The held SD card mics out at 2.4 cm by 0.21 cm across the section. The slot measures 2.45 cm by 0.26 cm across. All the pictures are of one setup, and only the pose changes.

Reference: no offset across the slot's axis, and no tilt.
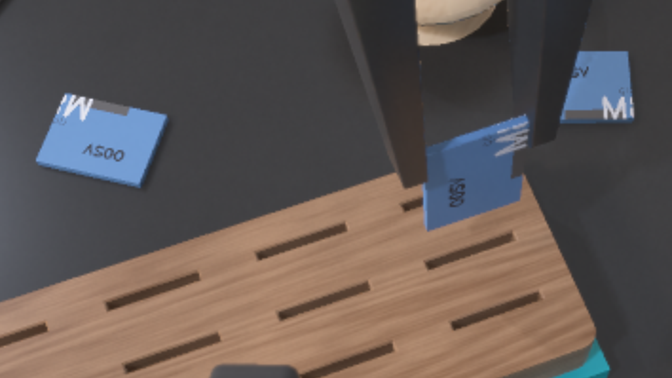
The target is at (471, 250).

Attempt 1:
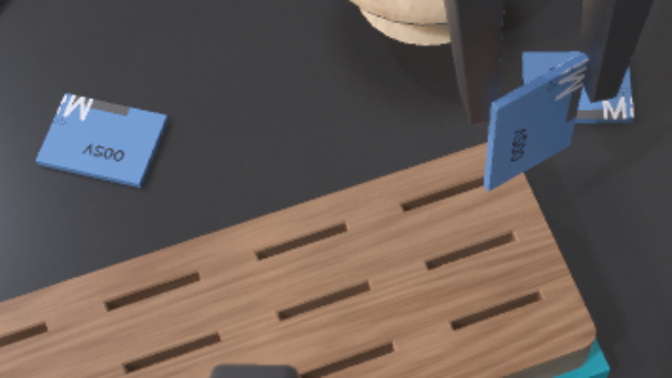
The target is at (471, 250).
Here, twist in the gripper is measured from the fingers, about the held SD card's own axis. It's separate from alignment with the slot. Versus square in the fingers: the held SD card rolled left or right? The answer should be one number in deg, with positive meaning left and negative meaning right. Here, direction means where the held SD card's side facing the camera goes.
-20.4
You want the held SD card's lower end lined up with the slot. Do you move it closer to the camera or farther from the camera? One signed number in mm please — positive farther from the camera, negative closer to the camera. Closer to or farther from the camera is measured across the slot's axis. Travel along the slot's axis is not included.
-12
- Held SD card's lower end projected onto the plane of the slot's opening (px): (520, 214)

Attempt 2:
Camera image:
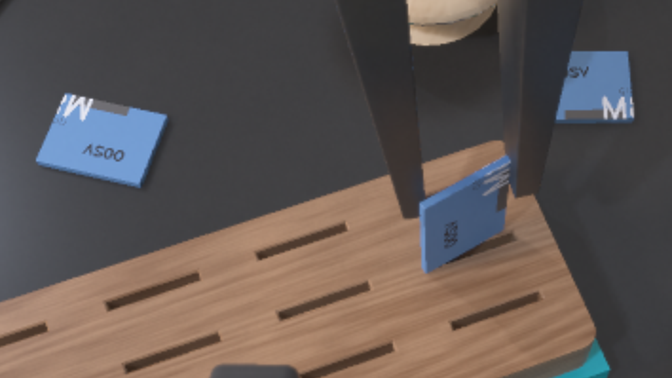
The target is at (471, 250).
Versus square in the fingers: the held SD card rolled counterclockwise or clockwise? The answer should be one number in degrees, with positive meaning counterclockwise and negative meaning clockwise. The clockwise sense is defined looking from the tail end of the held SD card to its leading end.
20.3
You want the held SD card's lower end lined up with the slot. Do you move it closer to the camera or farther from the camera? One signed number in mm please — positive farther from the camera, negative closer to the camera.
0
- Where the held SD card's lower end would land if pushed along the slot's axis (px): (463, 249)

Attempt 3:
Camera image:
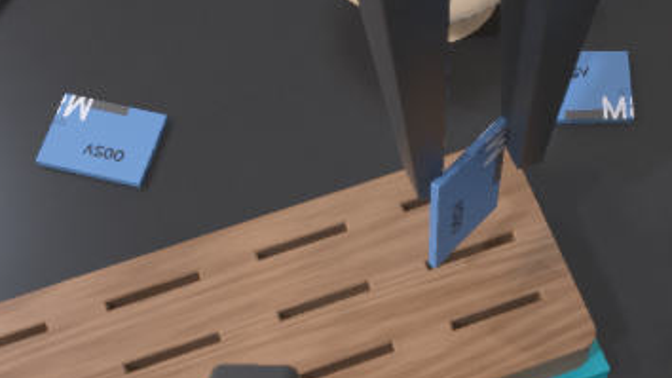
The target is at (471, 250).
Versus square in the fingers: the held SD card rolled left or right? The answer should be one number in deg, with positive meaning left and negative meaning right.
-29.3
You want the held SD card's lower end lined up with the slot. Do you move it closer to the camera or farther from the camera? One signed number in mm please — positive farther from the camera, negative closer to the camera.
3
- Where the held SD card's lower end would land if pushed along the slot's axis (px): (462, 261)

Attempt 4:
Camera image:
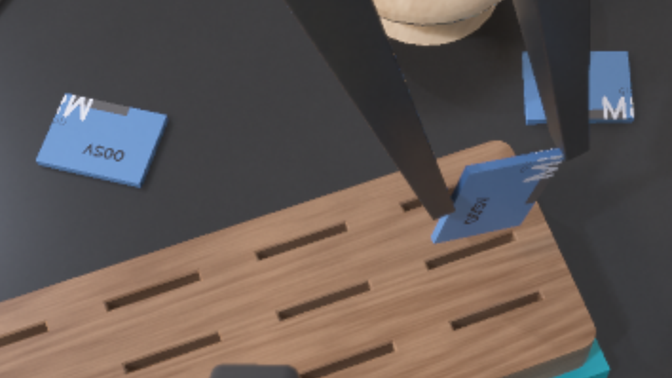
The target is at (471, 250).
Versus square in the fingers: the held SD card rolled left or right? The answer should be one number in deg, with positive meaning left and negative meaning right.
2.1
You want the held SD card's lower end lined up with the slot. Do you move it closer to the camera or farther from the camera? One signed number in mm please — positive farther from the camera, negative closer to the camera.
2
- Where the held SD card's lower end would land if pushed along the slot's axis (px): (474, 255)

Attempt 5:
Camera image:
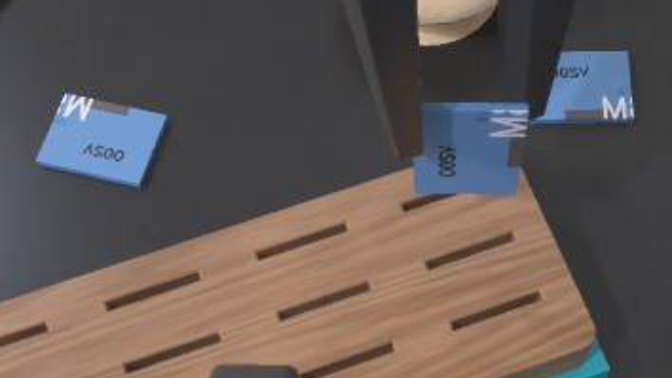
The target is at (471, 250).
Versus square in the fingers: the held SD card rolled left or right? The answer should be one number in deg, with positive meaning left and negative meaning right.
20.7
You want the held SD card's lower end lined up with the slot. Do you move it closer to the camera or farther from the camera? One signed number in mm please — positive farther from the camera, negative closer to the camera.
-1
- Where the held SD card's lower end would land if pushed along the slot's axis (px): (464, 245)

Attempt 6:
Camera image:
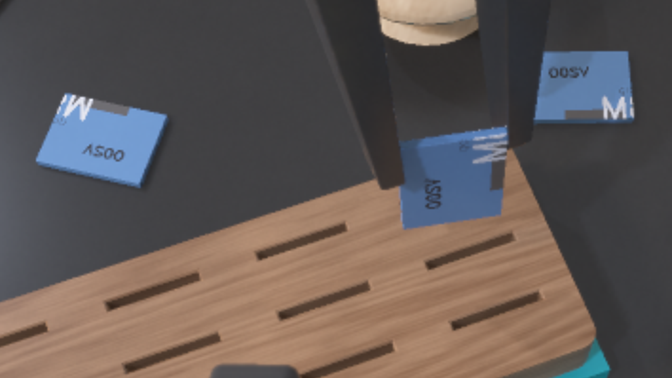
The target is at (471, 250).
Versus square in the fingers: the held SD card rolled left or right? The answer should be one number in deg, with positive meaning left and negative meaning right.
11.0
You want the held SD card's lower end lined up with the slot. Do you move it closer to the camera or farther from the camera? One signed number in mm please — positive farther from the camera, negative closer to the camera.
1
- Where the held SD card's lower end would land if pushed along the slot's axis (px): (451, 254)

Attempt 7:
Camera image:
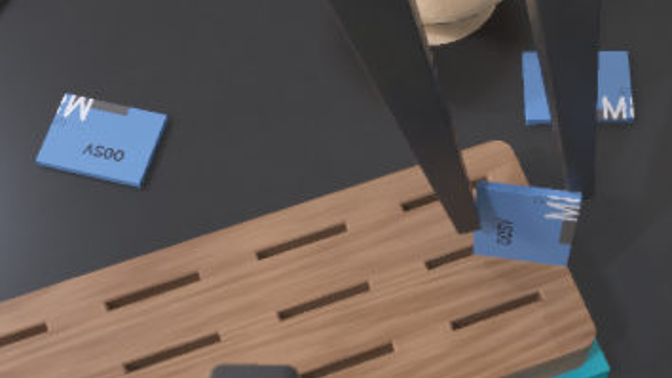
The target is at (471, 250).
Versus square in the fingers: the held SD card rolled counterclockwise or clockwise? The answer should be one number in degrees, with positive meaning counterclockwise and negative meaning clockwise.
-20.2
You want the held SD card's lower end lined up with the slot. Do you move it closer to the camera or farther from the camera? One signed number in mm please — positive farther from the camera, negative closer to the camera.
2
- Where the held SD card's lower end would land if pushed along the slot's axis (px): (519, 261)
